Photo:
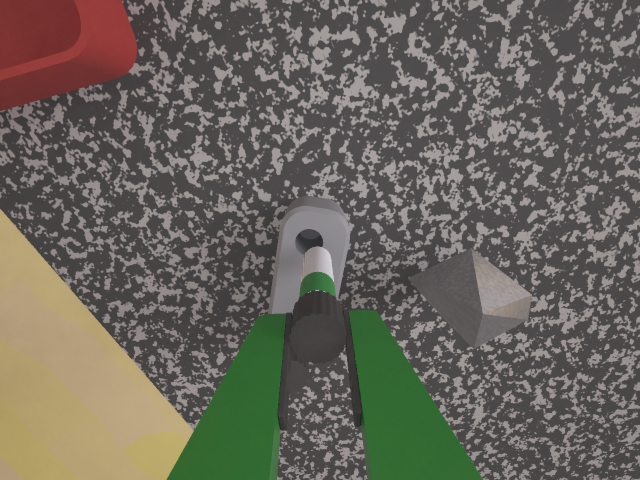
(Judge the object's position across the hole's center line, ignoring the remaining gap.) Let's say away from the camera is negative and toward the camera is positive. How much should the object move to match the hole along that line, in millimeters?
+4.1 mm

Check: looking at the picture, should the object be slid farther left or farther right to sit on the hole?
Farther left

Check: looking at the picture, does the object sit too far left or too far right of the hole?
Too far right
